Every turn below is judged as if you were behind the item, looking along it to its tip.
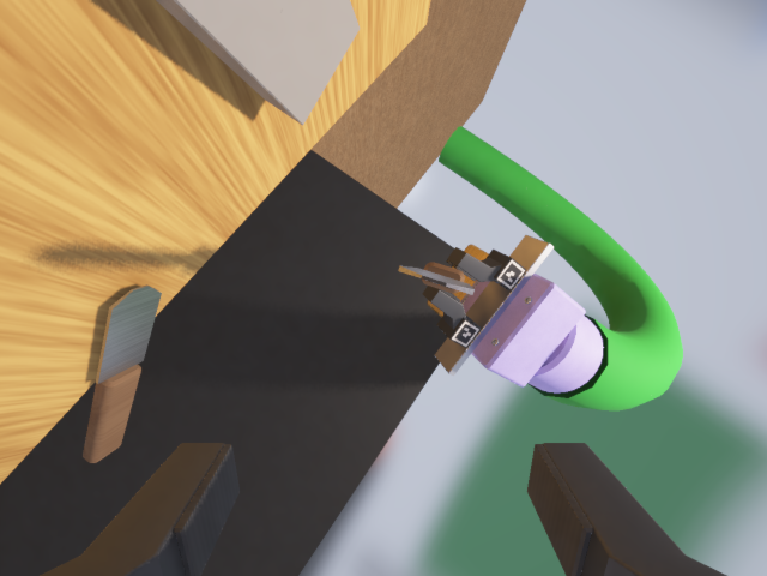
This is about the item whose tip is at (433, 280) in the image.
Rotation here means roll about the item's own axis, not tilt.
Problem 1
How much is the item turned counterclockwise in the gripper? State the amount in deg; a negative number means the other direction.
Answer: -18
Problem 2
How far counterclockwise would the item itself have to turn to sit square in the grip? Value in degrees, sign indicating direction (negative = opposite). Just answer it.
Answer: +18
